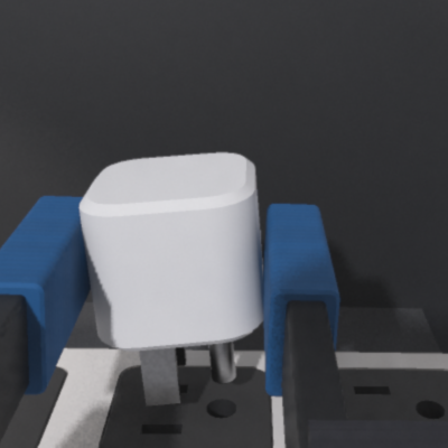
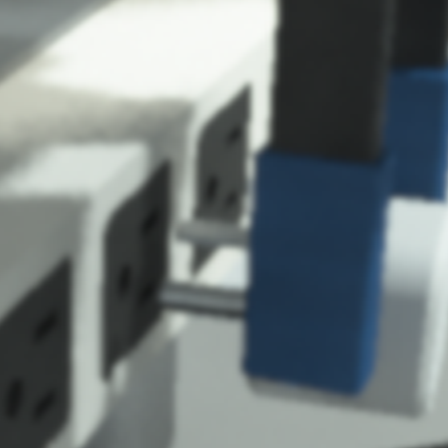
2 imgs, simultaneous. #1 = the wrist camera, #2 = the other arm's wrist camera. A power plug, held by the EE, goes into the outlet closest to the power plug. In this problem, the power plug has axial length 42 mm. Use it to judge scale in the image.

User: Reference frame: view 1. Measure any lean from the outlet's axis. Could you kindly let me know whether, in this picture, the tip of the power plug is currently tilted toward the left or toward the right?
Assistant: The tip is tilted toward the right.
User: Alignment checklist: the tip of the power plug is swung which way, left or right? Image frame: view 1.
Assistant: right
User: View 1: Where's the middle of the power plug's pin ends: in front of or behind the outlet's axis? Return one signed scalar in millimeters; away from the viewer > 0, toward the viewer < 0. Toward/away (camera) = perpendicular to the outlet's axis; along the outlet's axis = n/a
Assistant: 1
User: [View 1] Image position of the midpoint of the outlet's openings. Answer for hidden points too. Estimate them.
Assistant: (191, 408)
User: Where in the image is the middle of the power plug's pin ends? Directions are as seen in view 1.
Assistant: (194, 381)
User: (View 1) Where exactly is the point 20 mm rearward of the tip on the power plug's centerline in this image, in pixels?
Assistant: (183, 288)
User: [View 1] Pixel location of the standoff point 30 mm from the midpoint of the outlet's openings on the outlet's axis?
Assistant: (195, 269)
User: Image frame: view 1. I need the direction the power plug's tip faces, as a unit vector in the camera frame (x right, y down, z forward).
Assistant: [0.06, 0.96, 0.26]
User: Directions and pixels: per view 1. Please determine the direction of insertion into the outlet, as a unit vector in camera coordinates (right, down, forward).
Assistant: [-0.07, 0.96, 0.25]
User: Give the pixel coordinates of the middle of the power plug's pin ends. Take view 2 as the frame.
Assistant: (169, 278)
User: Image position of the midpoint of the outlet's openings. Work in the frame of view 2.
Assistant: (137, 269)
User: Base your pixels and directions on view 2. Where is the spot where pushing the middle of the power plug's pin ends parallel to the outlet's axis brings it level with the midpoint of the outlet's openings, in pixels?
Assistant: (136, 272)
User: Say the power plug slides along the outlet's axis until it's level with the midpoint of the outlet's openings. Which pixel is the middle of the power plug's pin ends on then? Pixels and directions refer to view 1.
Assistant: (193, 406)
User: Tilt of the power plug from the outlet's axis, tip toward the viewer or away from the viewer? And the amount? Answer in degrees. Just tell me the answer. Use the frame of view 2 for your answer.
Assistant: 6 deg toward
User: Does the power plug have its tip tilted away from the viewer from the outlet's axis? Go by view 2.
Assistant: no
